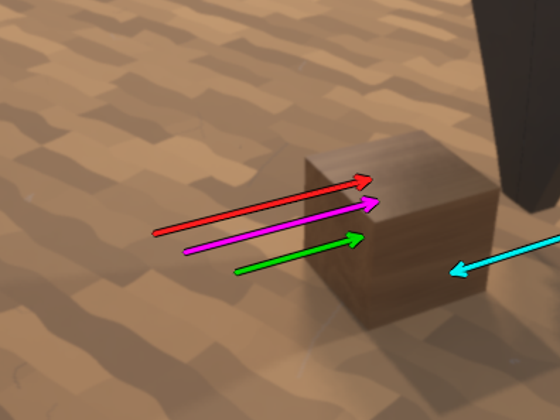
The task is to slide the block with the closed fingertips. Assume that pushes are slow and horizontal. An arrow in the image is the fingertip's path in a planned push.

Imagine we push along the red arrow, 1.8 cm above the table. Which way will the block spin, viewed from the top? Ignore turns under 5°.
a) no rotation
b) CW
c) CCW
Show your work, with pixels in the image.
The push goes from (154, 233) to (368, 179).
In the image, it goes mostly right.
The center of mass is at (396, 224). Projected to the push's height, it's at (398, 208).
The push's line passes above the center of mass.
Pushing right, above the center of mass, turns it clockwise.
Answer: b
